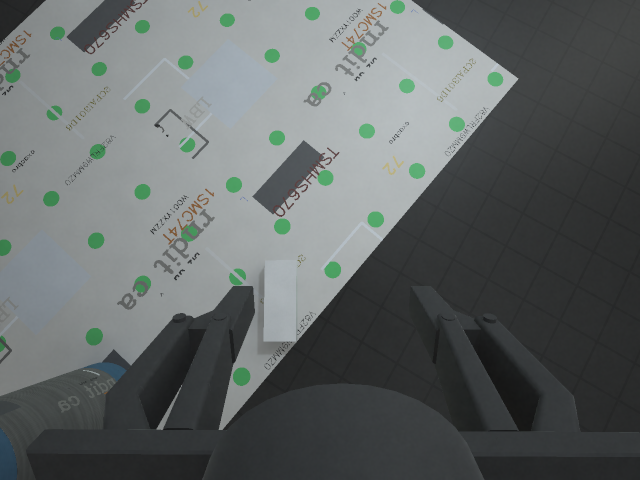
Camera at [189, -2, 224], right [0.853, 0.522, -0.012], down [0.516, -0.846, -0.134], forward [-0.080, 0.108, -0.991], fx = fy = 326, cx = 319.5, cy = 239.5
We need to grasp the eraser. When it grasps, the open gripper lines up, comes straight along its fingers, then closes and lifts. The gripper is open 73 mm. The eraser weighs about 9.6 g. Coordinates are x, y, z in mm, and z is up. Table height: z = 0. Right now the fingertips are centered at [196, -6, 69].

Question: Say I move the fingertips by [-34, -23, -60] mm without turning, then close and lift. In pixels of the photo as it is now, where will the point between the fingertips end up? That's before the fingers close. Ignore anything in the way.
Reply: [266, 298]

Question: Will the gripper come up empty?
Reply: No
